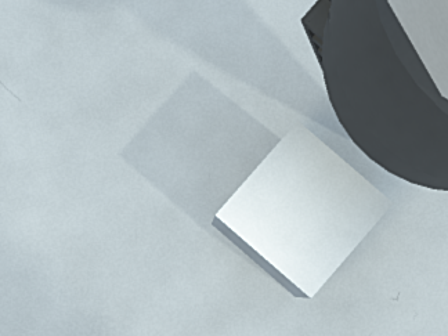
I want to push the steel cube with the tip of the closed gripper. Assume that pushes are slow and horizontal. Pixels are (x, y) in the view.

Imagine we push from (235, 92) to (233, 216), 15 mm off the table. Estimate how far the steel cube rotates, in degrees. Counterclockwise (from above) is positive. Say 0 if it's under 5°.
22
